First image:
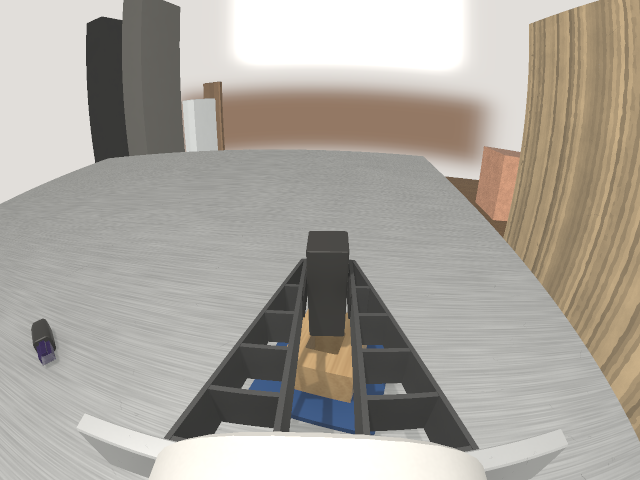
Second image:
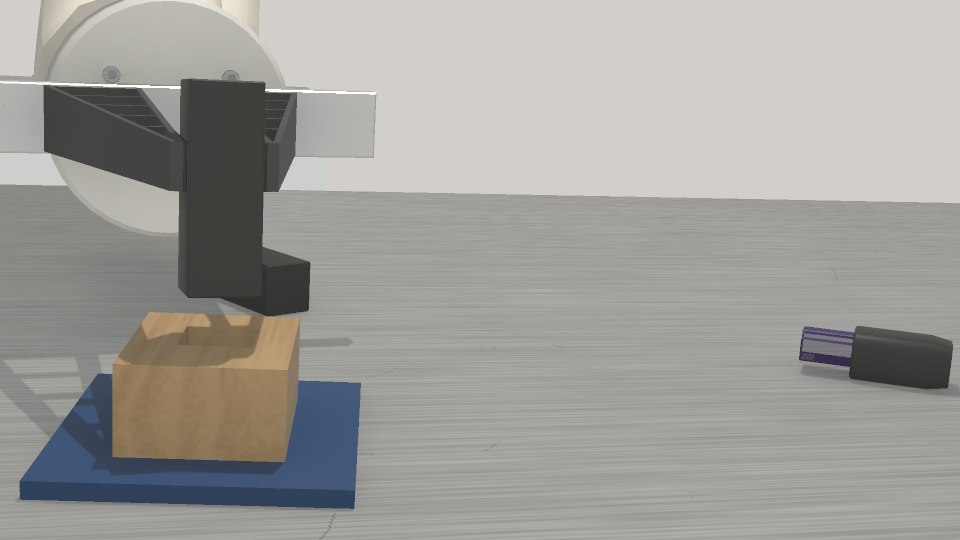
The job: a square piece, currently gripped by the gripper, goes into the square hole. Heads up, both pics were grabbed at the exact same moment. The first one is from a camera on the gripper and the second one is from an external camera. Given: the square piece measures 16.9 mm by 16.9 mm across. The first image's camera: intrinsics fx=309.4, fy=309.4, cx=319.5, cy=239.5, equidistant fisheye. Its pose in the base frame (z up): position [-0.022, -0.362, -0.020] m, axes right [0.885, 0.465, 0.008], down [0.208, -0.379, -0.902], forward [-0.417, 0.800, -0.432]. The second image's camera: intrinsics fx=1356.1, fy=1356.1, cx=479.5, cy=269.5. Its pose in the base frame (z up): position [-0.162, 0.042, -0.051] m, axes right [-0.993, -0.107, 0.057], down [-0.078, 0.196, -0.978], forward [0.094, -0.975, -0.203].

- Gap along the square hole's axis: 10.6 mm
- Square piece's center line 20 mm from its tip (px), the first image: (327, 294)
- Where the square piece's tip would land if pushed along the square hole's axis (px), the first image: (326, 339)
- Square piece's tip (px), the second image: (219, 292)
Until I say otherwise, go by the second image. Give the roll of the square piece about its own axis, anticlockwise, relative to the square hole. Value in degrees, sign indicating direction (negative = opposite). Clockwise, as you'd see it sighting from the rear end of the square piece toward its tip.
15
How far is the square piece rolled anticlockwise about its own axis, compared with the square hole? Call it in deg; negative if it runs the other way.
15
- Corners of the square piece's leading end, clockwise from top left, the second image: (177, 288), (249, 287), (262, 297), (186, 298)
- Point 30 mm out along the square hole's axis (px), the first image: (327, 293)
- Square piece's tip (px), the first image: (327, 324)
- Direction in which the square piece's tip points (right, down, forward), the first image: [0.01, 0.86, 0.51]
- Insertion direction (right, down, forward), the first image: [-0.01, 0.90, 0.43]
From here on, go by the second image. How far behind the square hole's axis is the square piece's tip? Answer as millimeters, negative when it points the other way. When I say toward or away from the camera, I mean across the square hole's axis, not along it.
-0.8
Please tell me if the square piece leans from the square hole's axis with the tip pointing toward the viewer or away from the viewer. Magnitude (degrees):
5° toward
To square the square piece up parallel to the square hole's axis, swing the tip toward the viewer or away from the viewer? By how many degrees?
5° away
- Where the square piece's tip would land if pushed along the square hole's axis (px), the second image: (218, 337)
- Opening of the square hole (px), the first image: (326, 340)
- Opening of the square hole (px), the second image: (219, 336)
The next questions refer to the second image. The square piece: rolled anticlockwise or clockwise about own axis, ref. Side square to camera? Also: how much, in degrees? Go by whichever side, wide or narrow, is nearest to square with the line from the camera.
9° anticlockwise
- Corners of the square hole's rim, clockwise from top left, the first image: (315, 326), (346, 332), (337, 355), (304, 347)
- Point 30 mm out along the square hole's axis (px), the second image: (221, 209)
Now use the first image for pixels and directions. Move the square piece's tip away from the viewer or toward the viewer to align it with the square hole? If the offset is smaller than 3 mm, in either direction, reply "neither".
neither
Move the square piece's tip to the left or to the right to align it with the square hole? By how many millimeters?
0.3 mm left
